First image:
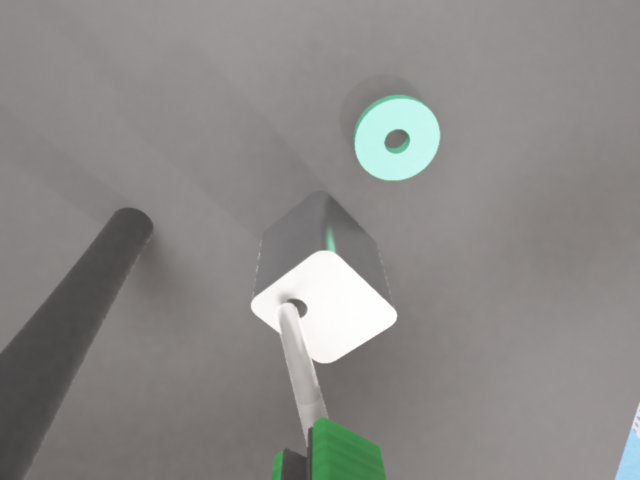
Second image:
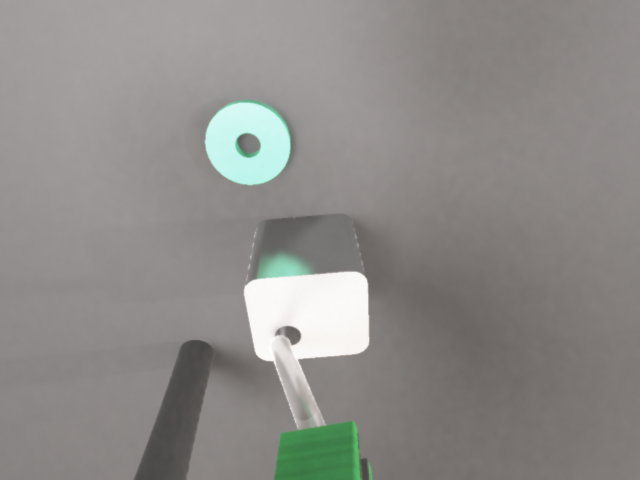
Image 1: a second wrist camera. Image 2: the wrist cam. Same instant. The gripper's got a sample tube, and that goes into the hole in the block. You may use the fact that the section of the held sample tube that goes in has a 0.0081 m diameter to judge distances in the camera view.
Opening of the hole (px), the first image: [293, 309]
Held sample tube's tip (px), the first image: [285, 309]
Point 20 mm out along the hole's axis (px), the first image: [292, 349]
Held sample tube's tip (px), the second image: [278, 343]
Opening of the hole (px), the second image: [288, 336]
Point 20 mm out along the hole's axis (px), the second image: [286, 375]
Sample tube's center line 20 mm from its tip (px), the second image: [292, 378]
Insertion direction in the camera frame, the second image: [-0.04, -0.48, 0.88]
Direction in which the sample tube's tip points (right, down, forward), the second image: [-0.32, -0.38, 0.87]
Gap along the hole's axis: 2.7 mm
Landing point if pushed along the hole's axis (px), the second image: [279, 338]
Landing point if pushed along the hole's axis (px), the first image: [285, 304]
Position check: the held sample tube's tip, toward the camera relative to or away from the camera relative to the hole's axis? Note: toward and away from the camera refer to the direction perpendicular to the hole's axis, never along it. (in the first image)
Toward
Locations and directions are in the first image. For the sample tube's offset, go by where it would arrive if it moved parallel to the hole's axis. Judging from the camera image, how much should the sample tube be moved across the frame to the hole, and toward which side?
3.1 mm toward the right
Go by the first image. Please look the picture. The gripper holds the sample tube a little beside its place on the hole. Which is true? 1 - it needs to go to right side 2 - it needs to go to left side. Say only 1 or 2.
1
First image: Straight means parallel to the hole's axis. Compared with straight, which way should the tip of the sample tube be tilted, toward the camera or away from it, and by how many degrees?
Away from the camera, 10°
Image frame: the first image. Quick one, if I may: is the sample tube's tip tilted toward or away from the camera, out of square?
Toward
